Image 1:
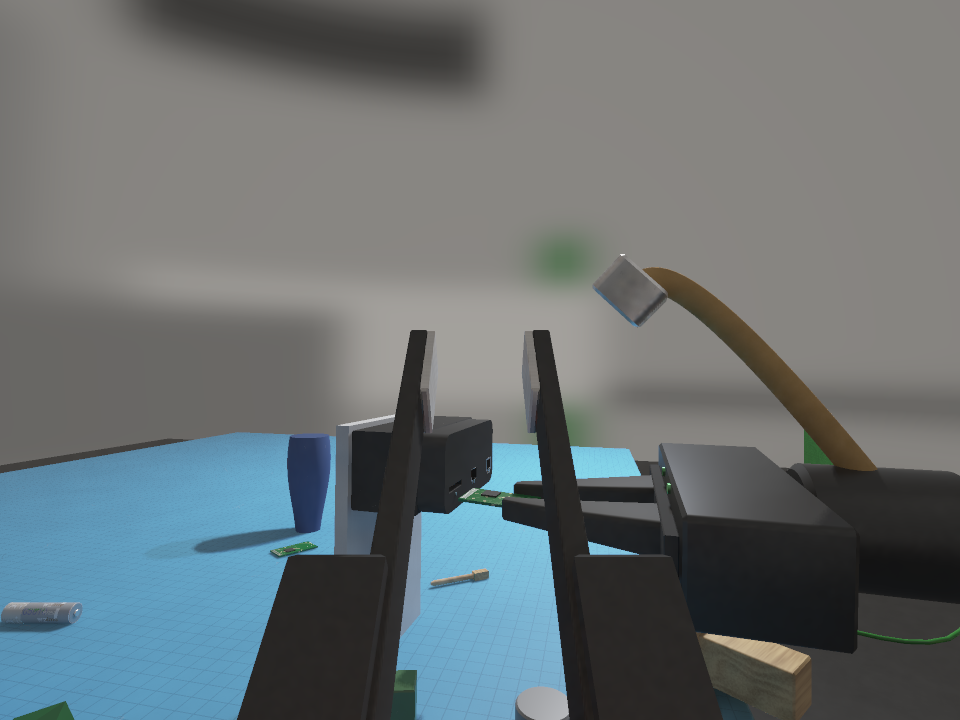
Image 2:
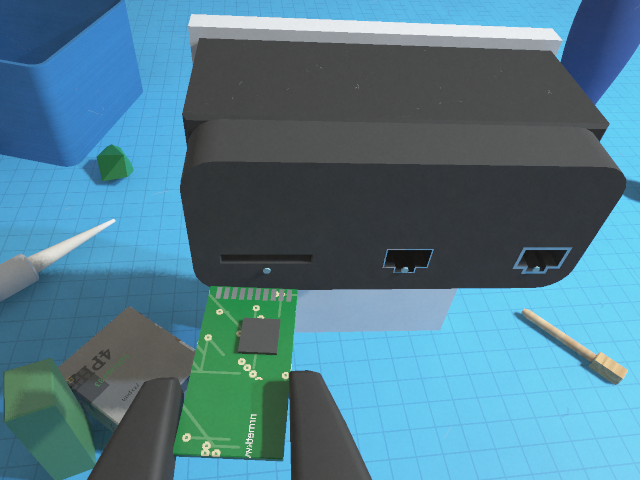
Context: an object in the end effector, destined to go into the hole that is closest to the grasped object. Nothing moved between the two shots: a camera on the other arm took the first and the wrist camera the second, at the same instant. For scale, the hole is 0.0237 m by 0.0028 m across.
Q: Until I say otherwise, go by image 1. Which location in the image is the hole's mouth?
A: (455, 486)
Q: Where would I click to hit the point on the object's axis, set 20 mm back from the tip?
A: (497, 498)
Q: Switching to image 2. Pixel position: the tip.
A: (254, 289)
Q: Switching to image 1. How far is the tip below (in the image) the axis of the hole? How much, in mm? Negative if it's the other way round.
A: +4.2
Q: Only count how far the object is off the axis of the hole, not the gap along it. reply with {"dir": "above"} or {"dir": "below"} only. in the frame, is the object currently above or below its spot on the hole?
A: {"dir": "below"}
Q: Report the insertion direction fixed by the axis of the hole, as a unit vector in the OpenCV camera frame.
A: [-0.96, -0.01, 0.27]
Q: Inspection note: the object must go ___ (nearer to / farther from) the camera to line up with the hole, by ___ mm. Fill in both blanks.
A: Farther from, 2.2 mm
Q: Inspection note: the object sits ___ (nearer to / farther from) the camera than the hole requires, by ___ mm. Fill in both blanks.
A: Nearer to, 2.2 mm
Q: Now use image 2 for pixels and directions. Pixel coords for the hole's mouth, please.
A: (266, 259)
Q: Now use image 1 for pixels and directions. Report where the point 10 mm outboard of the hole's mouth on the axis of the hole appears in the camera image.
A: (471, 487)
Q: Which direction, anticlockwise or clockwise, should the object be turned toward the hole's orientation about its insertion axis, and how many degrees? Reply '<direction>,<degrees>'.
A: clockwise,3
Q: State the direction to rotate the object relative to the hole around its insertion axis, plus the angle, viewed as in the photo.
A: clockwise, 3°
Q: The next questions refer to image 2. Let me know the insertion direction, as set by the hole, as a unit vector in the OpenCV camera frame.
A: [-0.06, -0.72, 0.69]
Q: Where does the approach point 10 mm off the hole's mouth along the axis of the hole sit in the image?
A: (266, 289)
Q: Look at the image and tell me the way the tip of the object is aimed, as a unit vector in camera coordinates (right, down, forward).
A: [0.04, -0.74, 0.67]
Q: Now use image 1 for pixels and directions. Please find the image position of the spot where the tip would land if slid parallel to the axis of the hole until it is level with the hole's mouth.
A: (454, 493)
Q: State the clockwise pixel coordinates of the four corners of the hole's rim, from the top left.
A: (449, 488), (461, 479), (461, 484), (449, 493)
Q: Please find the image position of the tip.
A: (465, 494)
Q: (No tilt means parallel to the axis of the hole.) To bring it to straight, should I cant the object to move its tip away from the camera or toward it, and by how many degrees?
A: Tip toward the camera, 5°
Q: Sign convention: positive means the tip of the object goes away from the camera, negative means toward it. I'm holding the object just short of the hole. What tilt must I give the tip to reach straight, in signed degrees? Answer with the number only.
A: -5
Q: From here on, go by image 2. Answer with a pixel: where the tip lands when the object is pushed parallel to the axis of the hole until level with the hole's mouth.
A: (255, 267)
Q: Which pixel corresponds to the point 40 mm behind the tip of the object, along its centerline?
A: (229, 445)
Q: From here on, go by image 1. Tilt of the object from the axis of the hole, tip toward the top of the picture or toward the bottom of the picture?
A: up
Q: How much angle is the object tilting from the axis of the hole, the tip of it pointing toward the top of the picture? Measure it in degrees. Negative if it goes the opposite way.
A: +3
